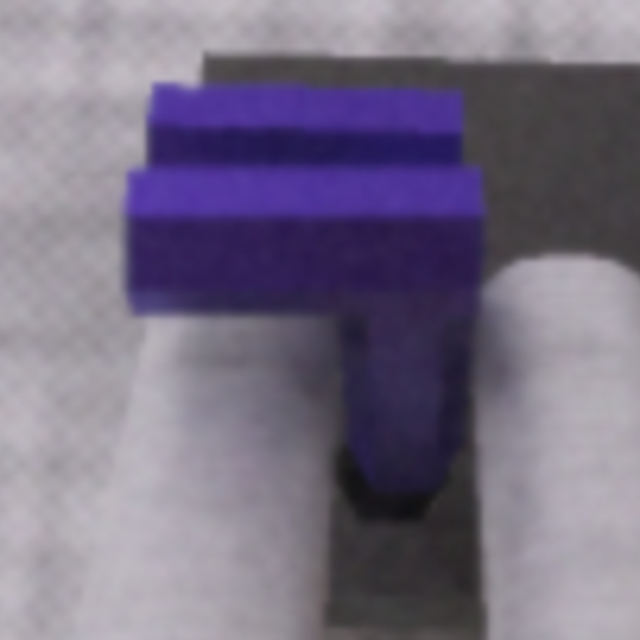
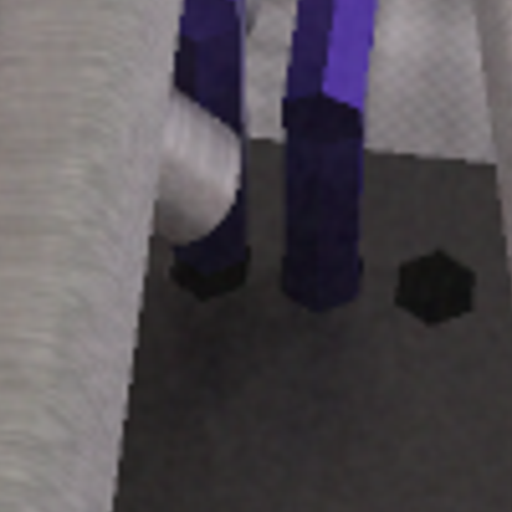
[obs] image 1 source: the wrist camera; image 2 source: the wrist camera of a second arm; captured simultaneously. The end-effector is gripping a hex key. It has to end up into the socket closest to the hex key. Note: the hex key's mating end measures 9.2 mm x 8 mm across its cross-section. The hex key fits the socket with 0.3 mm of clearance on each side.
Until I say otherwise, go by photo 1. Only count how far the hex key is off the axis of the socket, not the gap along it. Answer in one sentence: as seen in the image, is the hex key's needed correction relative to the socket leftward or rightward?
Its needed correction is leftward.
